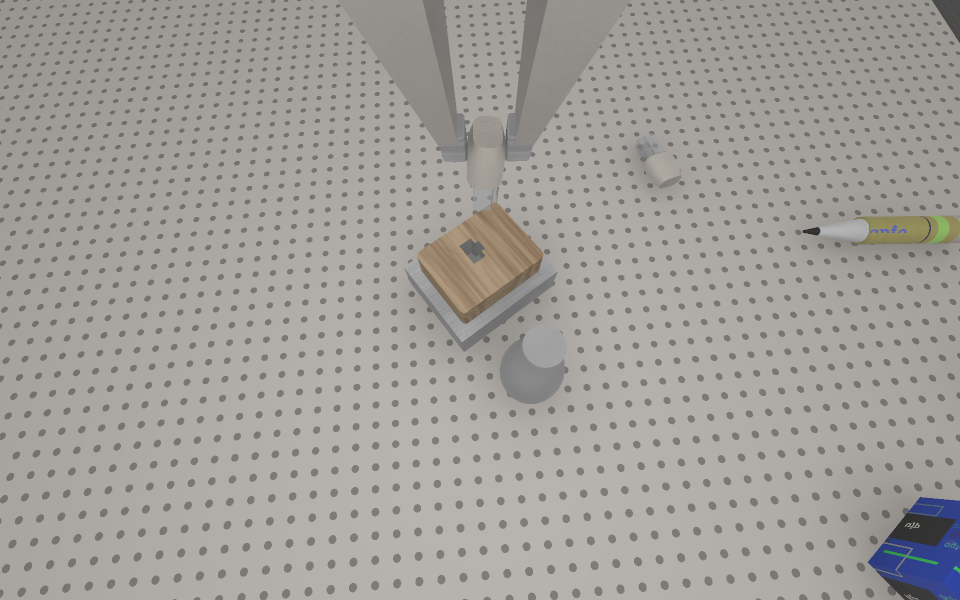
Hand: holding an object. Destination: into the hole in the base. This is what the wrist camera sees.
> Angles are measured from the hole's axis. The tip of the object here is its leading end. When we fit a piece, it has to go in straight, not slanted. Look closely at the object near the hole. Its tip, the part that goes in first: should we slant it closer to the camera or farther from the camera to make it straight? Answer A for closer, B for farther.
B

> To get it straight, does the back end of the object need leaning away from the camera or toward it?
Toward the camera

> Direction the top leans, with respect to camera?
Away from the camera.

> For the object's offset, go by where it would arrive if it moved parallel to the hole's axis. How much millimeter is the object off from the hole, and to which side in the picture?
5 mm to the right

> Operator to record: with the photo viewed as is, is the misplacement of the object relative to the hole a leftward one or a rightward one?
Rightward

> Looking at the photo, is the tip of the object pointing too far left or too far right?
It's pointing too far left.

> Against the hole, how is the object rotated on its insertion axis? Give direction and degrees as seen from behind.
Clockwise 37.5°

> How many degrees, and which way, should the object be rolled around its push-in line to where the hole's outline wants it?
37.5° counterclockwise.

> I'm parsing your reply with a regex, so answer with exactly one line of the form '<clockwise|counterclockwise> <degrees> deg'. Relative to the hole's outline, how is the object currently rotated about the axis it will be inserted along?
clockwise 37.5 deg
